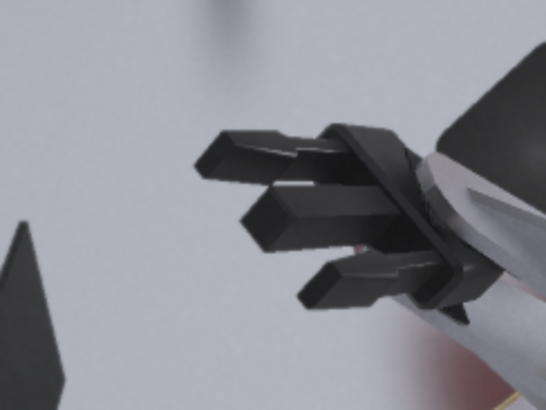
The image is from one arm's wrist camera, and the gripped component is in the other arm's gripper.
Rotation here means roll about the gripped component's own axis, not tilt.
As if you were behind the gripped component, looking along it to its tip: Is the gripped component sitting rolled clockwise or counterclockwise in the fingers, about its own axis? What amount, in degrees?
Clockwise, 4°
